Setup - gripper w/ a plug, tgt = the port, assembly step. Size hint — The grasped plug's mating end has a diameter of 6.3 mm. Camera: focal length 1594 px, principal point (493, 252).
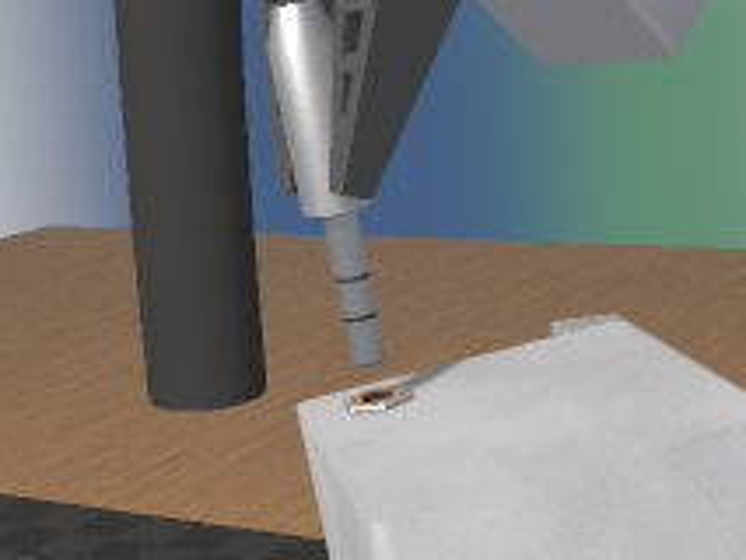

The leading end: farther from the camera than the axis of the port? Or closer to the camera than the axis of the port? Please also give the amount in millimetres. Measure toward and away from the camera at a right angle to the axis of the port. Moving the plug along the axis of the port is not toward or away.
Unclear from this view: probably between 8.0 mm closer and 2.0 mm farther. I'd look again from closer, or from another side.
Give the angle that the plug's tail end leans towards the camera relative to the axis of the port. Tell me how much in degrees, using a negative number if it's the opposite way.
0
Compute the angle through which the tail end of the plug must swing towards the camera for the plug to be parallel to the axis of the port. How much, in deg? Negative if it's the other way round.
0
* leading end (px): (370, 363)
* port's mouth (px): (377, 395)
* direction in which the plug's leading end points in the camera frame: [0.18, 0.96, 0.21]
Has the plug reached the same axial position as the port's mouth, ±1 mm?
no
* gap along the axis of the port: 6.5 mm
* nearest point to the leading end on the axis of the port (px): (370, 363)
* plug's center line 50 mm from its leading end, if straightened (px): (315, 101)
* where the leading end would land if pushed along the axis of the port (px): (377, 396)
